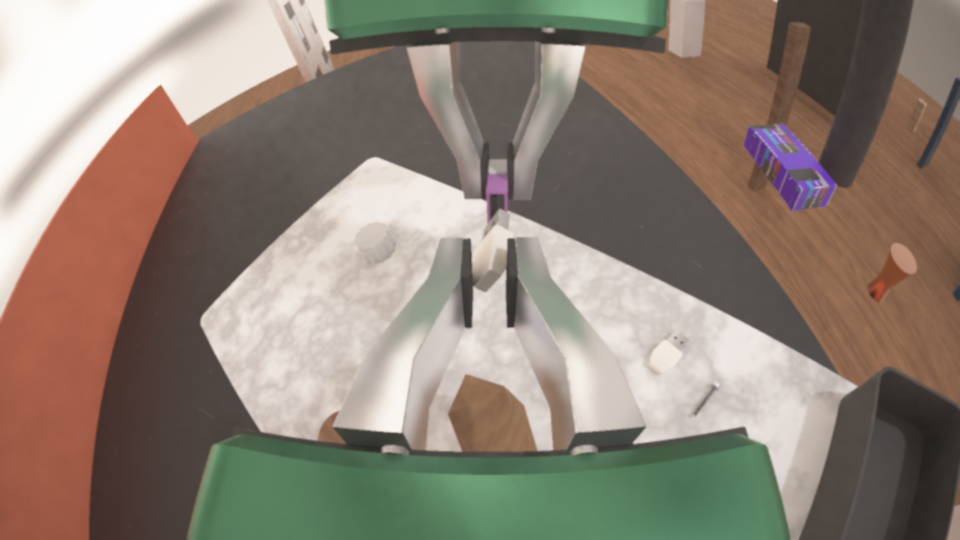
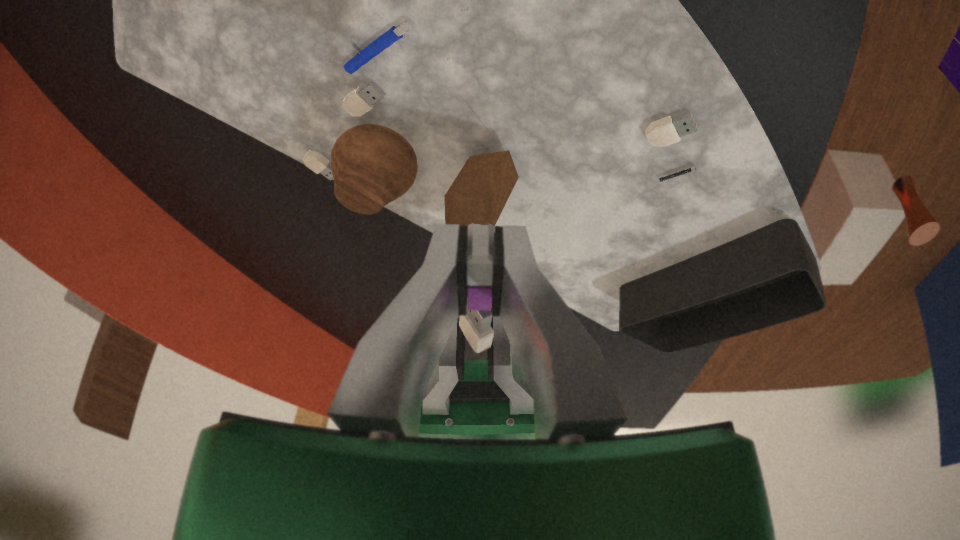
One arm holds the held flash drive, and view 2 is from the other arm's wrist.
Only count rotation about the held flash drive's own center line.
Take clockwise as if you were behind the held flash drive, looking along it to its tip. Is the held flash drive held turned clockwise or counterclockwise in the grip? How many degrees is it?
Clockwise, 30.7 degrees
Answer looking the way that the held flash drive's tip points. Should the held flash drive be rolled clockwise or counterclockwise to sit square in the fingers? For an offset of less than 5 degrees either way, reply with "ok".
Counterclockwise
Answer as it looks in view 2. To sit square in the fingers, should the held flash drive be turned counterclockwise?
No
